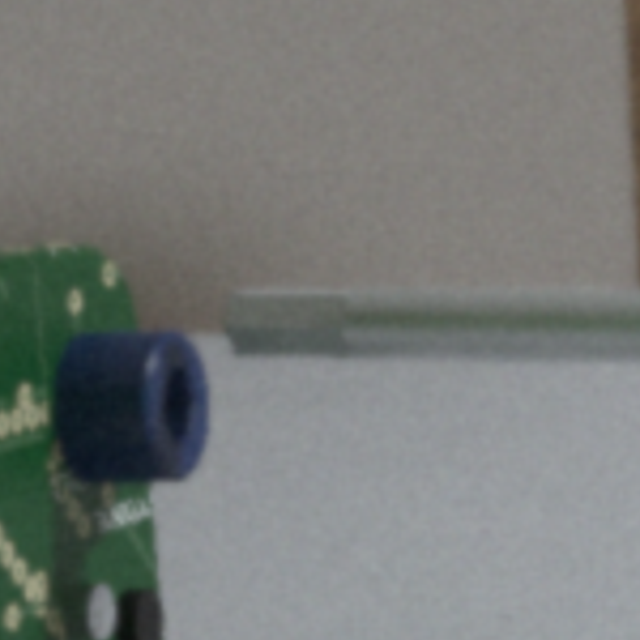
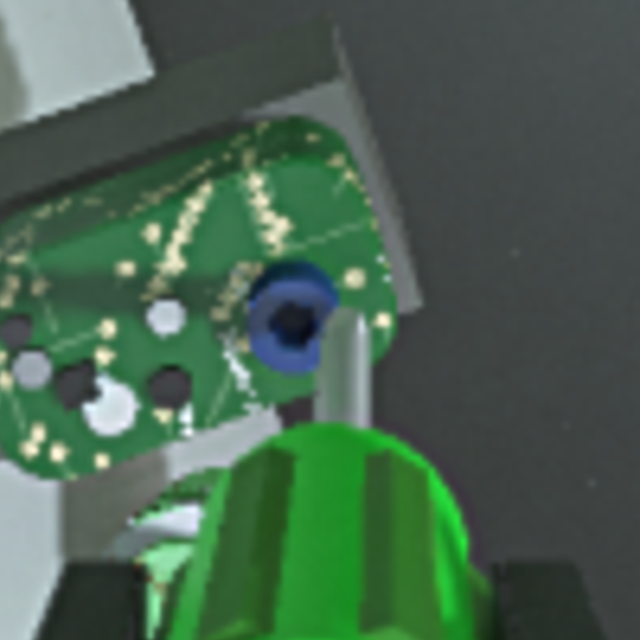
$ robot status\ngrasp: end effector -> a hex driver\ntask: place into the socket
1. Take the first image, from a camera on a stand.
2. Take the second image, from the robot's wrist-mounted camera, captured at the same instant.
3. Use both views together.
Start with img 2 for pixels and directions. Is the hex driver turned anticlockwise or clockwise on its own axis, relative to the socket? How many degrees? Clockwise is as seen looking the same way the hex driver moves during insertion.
Hard to tell from this view: somewhere between 24 degrees clockwise and 8 degrees anticlockwise. A closer look or another angle would help.
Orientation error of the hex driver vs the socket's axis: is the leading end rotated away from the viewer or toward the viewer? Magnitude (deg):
5 degrees away
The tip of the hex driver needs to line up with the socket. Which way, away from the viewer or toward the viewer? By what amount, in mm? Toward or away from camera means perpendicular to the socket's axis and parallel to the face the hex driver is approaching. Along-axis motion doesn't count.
1.0 mm away
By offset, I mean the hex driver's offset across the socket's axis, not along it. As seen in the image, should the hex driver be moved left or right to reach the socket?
Left
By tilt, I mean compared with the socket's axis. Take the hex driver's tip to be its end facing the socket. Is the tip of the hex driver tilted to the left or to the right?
The tip is tilted to the right.
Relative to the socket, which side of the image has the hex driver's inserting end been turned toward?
Right
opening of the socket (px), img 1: (181, 405)
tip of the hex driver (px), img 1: (238, 322)
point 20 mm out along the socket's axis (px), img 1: (434, 399)
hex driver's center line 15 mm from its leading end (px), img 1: (421, 324)
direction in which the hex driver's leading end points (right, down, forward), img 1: [-0.97, -0.01, 0.25]
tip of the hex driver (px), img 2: (346, 328)
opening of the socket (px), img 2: (294, 327)
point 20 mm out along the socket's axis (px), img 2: (297, 390)
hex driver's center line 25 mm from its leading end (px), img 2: (341, 390)
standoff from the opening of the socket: 4.8 mm
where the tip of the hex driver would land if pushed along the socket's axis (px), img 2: (344, 314)
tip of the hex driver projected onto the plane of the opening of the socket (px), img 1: (178, 324)
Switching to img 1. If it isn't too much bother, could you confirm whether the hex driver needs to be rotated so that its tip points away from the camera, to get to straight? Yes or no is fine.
No
